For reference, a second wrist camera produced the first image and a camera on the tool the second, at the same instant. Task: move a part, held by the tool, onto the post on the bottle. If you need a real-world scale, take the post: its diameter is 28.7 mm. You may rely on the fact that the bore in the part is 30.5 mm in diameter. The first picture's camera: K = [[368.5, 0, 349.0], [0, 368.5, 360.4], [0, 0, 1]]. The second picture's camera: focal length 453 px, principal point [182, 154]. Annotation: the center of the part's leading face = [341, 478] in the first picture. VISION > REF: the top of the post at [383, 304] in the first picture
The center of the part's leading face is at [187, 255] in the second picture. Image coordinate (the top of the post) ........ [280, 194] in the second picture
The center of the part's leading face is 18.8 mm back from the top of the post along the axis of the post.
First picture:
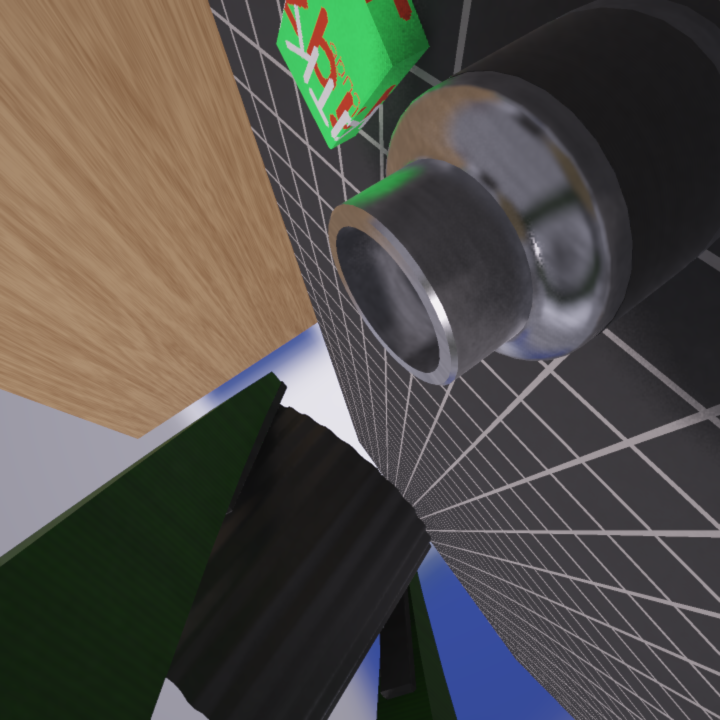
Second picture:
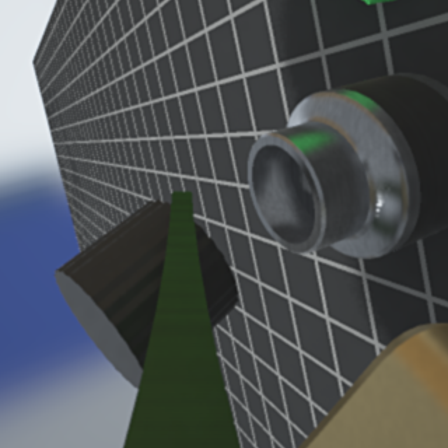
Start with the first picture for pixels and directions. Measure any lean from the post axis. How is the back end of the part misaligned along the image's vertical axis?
Tilted down
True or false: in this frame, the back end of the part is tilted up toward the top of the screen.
False
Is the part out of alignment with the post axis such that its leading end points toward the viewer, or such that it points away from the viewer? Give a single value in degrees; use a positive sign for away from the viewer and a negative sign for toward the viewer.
17
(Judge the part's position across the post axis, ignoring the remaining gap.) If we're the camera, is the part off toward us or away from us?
away from us
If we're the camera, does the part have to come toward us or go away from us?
toward us
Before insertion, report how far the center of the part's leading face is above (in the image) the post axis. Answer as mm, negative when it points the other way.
-17.8
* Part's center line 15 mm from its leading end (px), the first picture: [276, 557]
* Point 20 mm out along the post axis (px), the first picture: [263, 384]
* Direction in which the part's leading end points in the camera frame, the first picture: [0.62, -0.64, 0.45]
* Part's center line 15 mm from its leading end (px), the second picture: [143, 293]
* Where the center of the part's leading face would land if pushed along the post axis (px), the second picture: [249, 233]
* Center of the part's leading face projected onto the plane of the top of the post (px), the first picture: [429, 412]
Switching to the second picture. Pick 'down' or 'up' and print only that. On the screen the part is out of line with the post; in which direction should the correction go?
up
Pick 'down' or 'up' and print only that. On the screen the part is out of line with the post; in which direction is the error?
down
